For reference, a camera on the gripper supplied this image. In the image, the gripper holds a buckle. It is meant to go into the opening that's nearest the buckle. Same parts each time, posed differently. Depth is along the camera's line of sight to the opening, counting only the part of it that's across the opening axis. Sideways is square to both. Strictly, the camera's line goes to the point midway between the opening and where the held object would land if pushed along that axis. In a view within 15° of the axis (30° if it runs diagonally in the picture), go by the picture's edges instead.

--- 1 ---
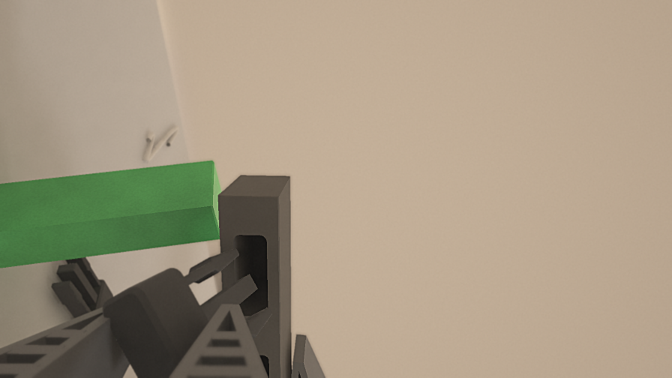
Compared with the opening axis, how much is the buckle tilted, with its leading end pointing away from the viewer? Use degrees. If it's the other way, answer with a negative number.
0
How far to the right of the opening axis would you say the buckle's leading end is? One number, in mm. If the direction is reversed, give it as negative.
-1
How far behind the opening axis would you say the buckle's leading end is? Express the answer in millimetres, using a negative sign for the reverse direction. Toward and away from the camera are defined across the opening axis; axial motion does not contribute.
+2
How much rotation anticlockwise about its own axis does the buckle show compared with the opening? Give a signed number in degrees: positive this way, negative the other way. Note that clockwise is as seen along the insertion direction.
+32
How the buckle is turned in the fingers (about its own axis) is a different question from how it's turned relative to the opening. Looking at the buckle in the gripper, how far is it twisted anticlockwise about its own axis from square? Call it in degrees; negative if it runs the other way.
+31
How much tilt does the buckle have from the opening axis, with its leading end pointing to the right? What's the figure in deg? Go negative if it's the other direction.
+13
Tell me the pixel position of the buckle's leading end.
[243, 286]
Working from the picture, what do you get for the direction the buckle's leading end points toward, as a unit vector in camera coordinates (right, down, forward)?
[0.22, -0.11, 0.97]

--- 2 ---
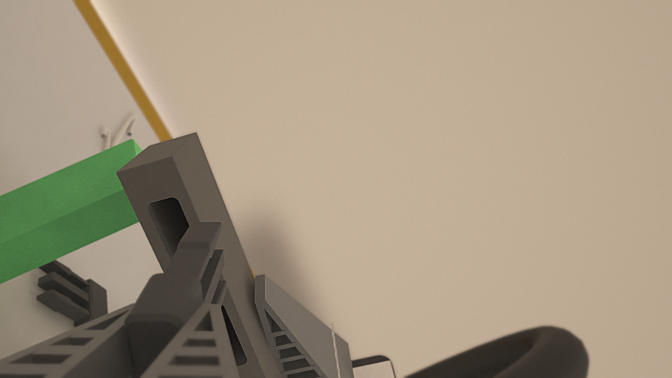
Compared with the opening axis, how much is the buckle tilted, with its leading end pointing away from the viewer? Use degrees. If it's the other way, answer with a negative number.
-4
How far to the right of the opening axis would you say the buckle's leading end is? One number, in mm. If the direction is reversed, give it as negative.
+10
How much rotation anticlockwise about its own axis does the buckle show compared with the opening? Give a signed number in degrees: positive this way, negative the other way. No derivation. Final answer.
-17
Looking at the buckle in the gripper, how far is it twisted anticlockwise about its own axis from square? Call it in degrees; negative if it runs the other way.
0
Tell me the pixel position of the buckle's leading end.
[210, 255]
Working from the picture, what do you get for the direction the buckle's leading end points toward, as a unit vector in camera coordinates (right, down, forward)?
[-0.03, -0.40, 0.92]

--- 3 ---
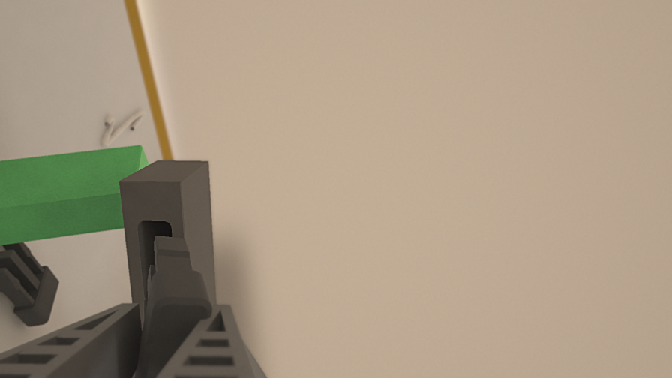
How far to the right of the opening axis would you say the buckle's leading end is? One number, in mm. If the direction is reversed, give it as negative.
+3
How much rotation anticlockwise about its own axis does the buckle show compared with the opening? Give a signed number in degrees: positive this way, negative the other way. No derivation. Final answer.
-14
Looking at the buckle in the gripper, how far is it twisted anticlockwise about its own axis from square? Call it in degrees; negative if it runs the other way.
-14
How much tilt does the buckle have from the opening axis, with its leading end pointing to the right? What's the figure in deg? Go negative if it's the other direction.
-16
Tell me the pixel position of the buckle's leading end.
[164, 273]
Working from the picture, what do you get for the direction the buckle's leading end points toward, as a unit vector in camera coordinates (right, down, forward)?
[-0.37, -0.25, 0.89]

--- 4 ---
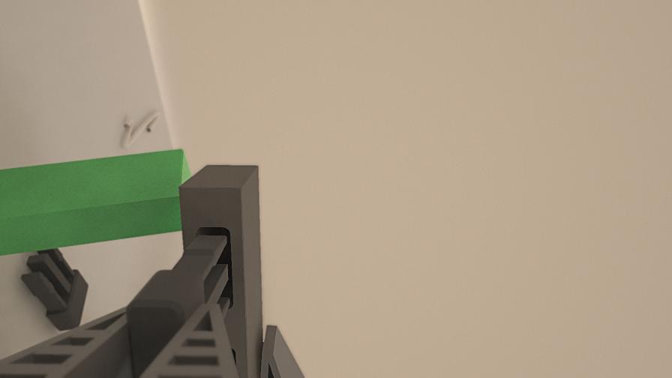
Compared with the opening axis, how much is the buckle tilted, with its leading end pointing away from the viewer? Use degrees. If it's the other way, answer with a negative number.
0
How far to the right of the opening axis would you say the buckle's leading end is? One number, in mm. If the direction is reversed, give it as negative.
0
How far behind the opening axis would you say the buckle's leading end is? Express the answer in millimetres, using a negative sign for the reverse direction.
0
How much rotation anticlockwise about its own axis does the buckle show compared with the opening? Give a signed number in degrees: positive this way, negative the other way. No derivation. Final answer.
0
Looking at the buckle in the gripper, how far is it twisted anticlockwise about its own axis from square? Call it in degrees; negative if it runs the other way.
0
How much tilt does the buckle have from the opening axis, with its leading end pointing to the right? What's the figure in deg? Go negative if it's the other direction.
0
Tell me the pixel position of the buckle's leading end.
[214, 270]
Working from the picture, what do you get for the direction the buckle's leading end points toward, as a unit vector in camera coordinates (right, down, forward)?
[-0.01, -0.26, 0.97]

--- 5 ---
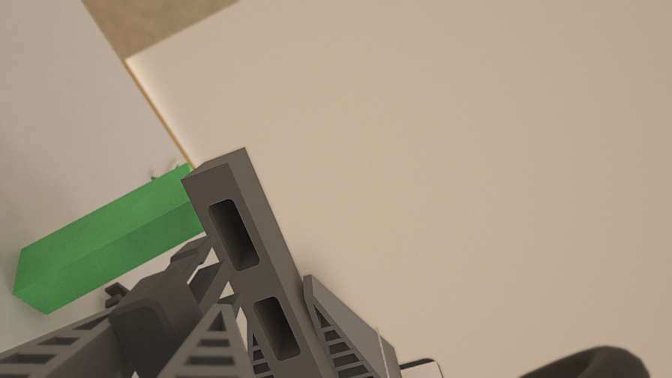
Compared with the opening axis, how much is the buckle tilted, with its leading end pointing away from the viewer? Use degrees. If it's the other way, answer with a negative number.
0
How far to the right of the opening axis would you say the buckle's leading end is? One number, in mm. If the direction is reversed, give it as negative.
0
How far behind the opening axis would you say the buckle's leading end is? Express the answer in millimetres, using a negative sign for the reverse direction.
0
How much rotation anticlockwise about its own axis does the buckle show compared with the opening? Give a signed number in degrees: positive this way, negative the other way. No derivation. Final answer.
0
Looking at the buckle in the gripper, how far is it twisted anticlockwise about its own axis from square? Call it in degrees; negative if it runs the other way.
+21
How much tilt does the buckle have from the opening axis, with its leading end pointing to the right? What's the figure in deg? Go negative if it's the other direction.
0
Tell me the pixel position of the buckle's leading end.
[215, 271]
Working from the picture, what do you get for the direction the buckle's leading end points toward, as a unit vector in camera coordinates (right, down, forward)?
[0.00, -0.26, 0.97]

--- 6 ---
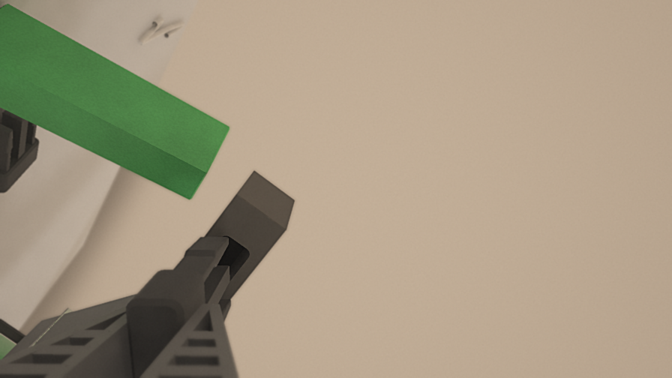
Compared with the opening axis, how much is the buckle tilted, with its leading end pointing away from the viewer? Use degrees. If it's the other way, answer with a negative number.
0
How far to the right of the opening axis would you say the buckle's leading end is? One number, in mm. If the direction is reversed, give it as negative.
0
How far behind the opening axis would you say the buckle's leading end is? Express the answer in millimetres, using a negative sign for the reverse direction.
-2
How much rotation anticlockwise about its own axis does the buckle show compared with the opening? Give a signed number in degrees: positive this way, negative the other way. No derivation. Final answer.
+37
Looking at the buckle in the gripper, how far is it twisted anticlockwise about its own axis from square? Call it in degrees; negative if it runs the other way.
0
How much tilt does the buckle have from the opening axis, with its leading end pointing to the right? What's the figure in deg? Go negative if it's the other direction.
+1
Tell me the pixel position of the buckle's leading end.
[215, 272]
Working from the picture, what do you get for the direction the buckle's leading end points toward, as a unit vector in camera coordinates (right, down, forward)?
[0.01, -0.24, 0.97]

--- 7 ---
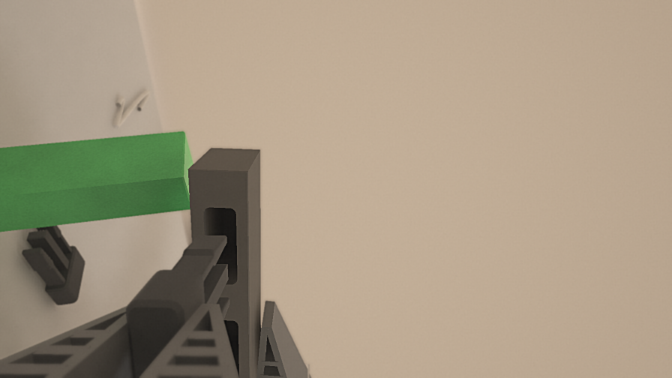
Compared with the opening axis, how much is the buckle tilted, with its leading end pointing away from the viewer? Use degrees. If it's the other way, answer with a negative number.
+1
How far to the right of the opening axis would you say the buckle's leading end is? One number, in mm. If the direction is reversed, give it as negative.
+1
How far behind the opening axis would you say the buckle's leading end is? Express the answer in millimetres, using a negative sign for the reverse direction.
+2
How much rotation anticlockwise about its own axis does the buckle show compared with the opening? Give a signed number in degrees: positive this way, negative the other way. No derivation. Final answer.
+2
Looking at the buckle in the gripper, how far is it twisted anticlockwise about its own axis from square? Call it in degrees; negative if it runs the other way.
0
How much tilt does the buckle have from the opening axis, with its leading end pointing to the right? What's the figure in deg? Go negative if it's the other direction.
+2
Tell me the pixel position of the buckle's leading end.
[214, 270]
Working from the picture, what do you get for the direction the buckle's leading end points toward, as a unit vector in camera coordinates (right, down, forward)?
[-0.01, -0.26, 0.97]

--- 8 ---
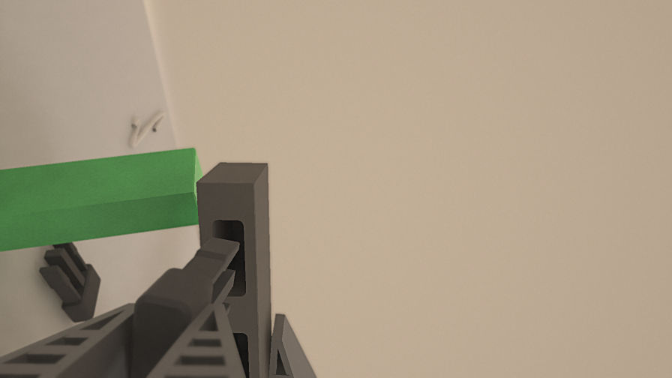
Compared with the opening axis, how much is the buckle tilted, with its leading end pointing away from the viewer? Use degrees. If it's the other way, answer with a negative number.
0
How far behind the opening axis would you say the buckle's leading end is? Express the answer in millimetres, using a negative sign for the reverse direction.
0
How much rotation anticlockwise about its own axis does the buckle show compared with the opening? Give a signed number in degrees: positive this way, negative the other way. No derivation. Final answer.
-10
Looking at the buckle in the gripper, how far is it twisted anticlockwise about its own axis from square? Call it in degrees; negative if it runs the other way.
-10
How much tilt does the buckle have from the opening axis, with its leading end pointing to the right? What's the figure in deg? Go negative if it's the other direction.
+4
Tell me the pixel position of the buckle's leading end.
[220, 274]
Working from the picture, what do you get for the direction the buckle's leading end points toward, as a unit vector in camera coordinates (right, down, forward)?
[0.05, -0.22, 0.97]
